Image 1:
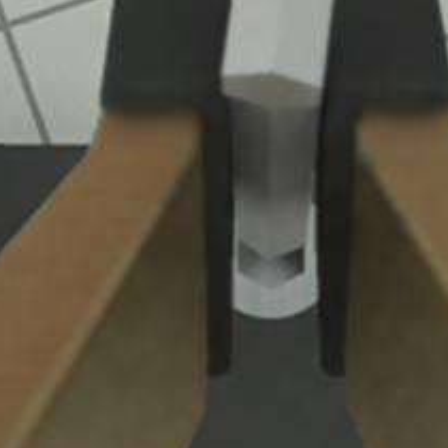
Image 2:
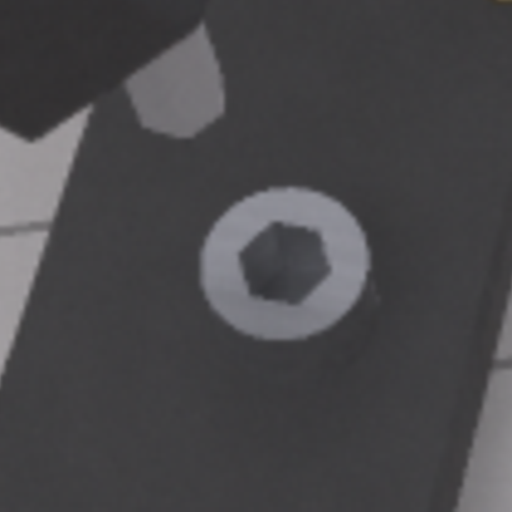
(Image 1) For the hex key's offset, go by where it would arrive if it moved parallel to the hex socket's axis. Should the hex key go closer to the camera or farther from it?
Farther
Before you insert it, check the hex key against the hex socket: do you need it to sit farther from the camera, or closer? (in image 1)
Farther
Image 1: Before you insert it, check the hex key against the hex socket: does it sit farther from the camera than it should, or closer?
Closer
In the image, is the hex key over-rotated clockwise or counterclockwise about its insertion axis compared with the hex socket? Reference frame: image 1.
clockwise
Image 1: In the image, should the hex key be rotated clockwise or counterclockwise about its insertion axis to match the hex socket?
counterclockwise
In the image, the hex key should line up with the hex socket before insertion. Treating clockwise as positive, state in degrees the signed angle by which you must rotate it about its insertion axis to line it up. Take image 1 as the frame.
-7°
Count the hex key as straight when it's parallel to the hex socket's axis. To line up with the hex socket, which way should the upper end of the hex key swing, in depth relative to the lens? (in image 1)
Away from the lens
